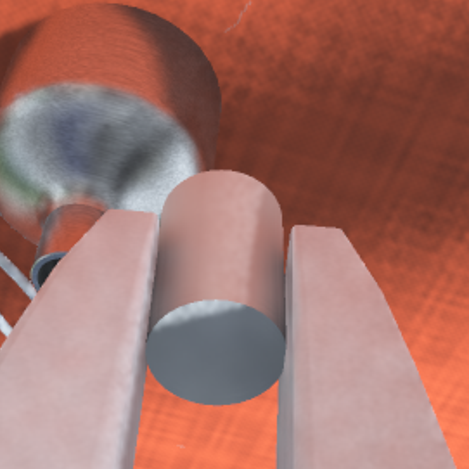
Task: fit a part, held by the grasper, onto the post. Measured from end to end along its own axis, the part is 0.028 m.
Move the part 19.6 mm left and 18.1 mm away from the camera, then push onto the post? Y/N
No. Swing the part's back end 6° away from the camera, pivoting on its leading end. Then make that move, and guide it straight on.
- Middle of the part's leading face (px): x=221, y=220
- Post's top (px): x=69, y=281
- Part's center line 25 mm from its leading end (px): x=217, y=338
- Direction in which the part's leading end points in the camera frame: [-0.03, -0.61, 0.79]
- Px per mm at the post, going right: 6.9
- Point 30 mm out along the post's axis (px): x=28, y=443
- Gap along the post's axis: 1.0 mm
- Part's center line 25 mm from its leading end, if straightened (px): x=206, y=353
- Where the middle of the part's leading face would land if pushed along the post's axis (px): x=222, y=215
